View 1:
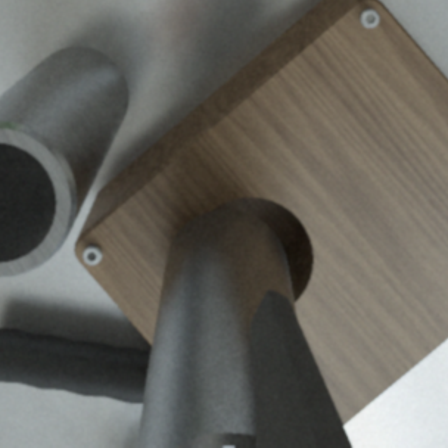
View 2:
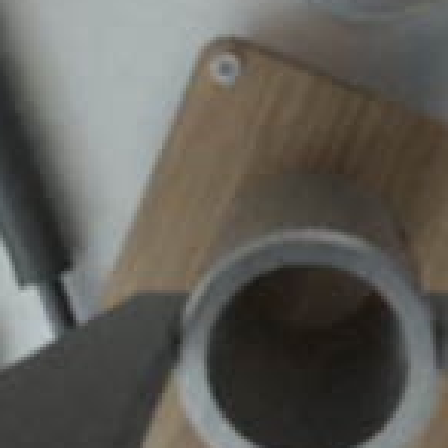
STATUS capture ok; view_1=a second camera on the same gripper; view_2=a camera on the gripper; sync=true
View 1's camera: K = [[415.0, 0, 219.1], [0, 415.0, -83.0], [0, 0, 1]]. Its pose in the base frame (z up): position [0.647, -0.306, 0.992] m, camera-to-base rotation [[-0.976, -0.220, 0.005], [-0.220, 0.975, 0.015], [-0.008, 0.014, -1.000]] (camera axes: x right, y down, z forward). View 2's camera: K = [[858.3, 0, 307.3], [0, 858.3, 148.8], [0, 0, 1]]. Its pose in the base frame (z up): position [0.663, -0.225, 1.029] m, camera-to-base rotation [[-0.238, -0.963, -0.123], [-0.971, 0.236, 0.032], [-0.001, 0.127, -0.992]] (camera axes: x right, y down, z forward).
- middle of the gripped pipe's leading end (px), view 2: x=307, y=259
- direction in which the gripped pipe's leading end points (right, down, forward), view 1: [0.00, -0.01, 1.00]
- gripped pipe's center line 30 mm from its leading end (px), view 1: x=228, y=406
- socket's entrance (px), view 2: x=328, y=287
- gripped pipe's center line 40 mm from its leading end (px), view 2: x=307, y=341
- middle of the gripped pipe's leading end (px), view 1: x=226, y=269
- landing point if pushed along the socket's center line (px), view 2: x=307, y=256
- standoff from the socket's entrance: 2.6 mm

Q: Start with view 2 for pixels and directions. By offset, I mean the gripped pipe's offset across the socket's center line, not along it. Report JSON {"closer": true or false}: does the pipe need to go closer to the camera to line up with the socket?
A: {"closer": false}

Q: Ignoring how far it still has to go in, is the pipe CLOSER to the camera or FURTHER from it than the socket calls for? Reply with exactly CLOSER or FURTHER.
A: CLOSER

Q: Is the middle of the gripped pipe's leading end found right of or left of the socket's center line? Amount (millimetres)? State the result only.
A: left, 3.4 mm

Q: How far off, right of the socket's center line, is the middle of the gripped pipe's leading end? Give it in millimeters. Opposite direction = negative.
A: -3.4
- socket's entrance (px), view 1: x=251, y=258
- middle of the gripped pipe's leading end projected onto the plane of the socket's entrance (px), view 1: x=226, y=261

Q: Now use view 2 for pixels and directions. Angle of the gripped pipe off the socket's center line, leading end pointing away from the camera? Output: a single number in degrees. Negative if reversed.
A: 0

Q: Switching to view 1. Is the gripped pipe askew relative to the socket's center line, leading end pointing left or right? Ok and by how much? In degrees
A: 0°

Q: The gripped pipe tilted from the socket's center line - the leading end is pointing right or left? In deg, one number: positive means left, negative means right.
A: 0

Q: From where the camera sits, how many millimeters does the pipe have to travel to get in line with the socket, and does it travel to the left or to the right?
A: 6.7 mm, to the right
